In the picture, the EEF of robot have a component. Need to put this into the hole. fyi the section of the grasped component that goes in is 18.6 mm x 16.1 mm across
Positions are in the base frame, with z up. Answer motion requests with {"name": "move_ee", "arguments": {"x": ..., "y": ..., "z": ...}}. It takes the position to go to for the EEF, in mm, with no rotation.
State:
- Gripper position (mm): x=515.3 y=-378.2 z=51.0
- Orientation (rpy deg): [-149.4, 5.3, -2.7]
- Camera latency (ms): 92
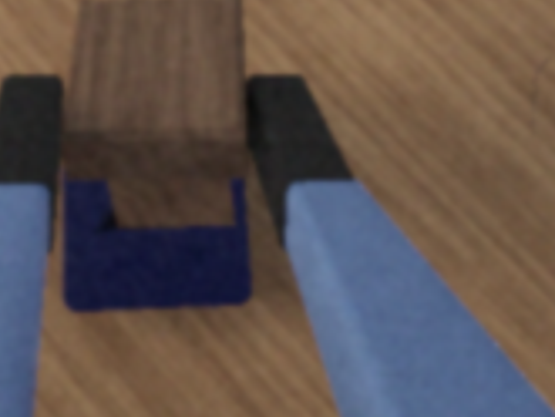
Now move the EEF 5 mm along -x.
{"name": "move_ee", "arguments": {"x": 510.3, "y": -378.2, "z": 51.0}}
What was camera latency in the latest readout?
92 ms
